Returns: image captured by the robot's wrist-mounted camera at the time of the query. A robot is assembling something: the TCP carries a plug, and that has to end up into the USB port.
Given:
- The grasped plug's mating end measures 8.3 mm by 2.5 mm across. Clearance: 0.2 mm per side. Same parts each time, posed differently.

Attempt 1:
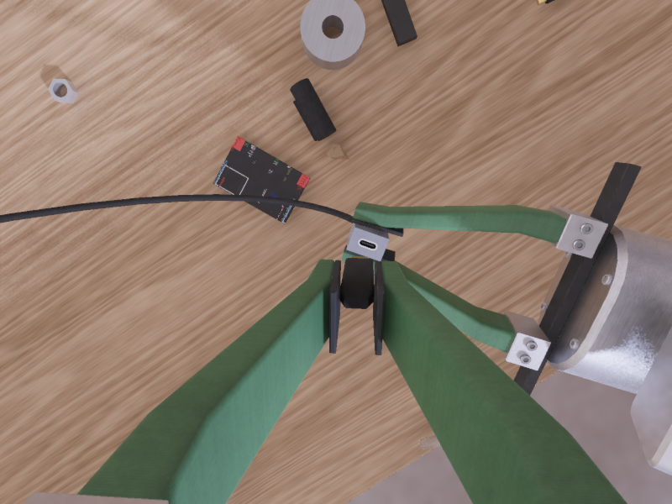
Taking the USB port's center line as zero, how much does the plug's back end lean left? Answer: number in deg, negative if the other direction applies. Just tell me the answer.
+1

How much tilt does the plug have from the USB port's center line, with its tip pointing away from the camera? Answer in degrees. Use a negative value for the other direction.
+1

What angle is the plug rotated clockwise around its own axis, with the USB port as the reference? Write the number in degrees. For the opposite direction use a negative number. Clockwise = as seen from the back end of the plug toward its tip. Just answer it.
-19
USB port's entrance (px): [367, 244]

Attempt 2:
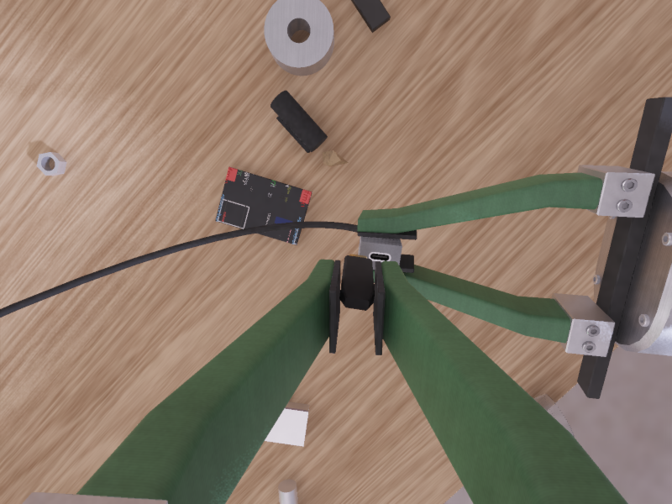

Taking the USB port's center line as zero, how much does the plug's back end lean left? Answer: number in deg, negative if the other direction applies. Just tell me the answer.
0

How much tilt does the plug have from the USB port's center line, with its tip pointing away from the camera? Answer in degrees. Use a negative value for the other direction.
0

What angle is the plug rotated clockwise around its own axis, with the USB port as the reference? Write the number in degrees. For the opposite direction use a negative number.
+2
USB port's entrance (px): [379, 257]

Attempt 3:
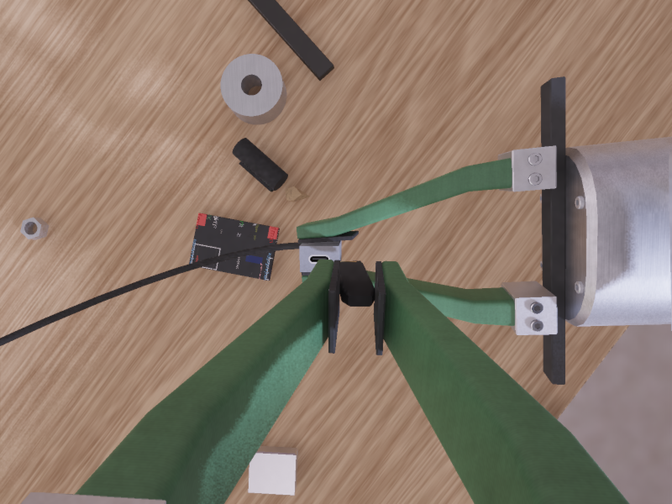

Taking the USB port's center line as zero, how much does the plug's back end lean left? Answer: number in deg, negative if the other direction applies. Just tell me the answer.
-7

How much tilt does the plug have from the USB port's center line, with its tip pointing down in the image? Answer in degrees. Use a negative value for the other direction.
-4

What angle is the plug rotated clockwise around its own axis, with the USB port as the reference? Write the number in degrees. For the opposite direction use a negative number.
+1
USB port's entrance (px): [319, 259]
